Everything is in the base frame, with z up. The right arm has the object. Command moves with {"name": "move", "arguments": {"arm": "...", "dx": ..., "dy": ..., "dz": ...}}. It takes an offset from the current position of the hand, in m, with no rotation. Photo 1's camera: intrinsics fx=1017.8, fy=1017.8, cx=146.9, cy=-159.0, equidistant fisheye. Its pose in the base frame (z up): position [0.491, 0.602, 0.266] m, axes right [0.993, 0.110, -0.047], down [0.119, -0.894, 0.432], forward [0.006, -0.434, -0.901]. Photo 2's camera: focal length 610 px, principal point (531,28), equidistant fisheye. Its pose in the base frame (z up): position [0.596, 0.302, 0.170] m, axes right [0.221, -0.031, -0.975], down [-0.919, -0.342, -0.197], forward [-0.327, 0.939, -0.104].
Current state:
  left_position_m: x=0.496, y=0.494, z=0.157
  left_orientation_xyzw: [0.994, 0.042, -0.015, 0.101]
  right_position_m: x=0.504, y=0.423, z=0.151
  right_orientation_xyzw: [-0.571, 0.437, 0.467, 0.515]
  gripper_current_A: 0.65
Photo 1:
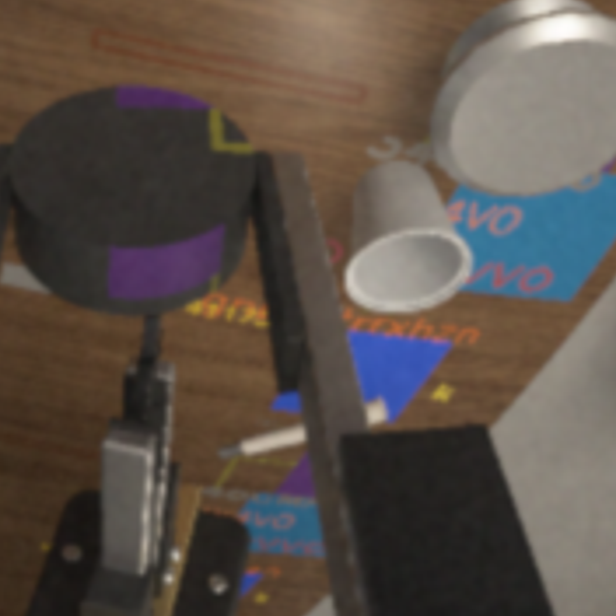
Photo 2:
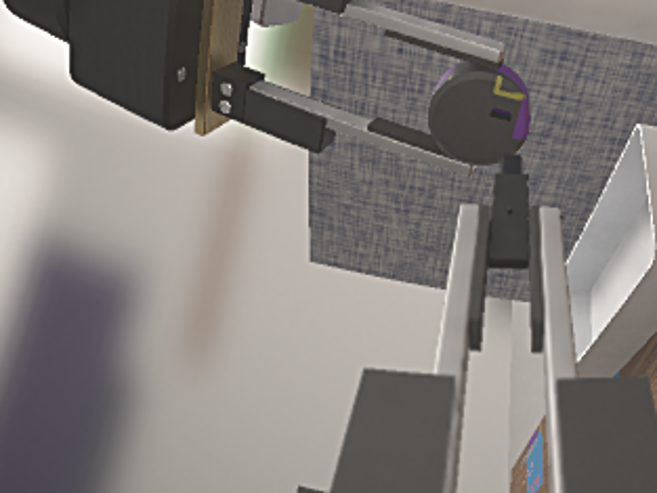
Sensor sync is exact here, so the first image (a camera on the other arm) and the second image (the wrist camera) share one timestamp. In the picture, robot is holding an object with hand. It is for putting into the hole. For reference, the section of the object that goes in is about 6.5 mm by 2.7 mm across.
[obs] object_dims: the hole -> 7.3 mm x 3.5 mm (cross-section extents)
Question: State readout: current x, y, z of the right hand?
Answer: x=0.504, y=0.423, z=0.151
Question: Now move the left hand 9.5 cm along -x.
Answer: {"name": "move", "arguments": {"arm": "left", "dx": -0.095, "dy": 0.000, "dz": 0.000}}
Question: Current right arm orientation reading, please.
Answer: [-0.571, 0.437, 0.467, 0.515]
